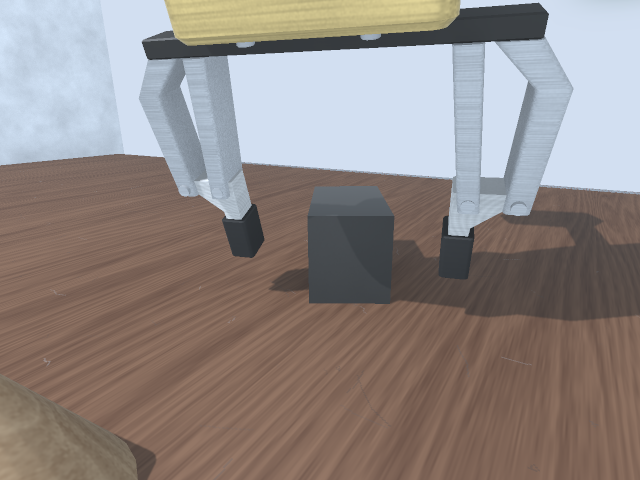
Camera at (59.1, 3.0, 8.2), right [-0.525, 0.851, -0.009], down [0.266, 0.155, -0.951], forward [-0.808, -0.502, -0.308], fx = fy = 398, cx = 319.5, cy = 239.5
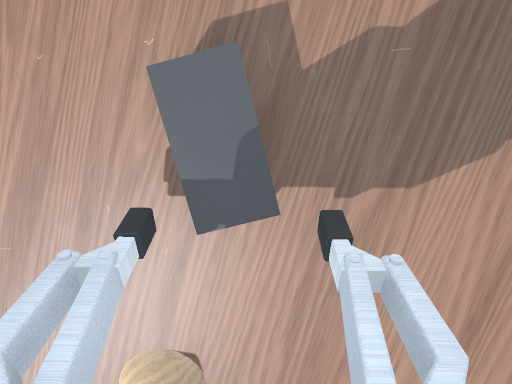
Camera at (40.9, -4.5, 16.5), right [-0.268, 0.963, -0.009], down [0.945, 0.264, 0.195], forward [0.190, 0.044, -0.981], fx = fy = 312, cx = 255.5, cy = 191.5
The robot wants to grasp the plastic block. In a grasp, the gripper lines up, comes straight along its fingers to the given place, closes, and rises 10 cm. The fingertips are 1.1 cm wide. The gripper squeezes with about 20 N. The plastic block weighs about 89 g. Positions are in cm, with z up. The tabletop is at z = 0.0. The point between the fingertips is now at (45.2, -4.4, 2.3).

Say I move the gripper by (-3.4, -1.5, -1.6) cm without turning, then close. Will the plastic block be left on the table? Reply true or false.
false

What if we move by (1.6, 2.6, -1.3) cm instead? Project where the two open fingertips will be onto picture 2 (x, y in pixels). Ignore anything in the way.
(204, 253) and (351, 255)

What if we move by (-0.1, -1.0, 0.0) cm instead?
(135, 212) and (299, 214)

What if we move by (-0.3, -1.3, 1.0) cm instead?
(119, 211) and (295, 213)

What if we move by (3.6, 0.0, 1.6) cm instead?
(125, 306) and (300, 308)
